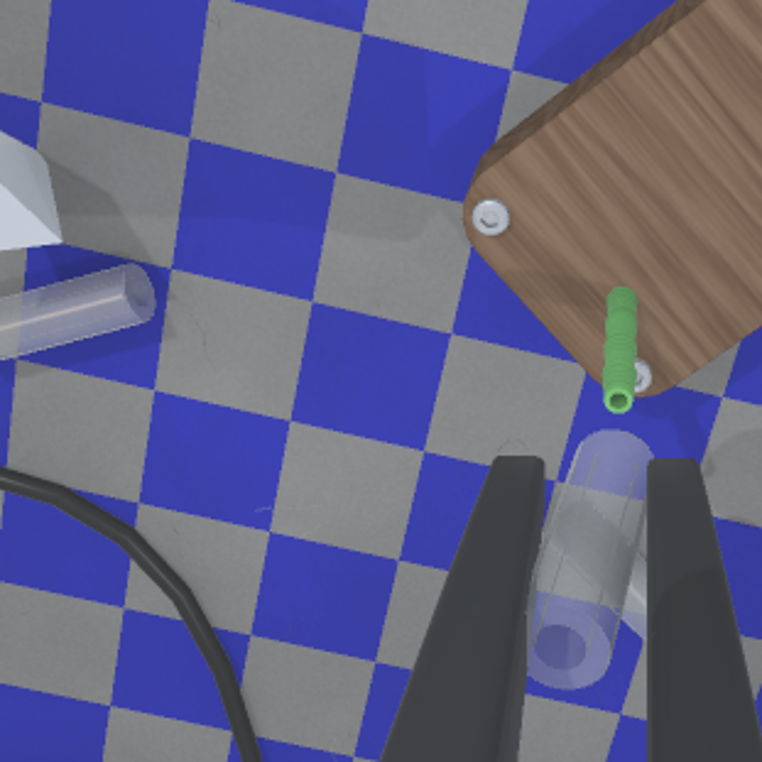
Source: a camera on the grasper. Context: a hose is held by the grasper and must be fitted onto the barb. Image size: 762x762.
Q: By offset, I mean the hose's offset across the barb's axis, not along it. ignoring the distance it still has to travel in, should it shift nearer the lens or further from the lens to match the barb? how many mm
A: further from the lens, 2.0 mm
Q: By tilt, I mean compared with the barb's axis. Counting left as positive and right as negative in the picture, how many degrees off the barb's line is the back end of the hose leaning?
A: 8°
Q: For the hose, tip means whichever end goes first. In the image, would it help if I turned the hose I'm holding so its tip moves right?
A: No
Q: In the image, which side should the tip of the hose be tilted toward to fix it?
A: Left
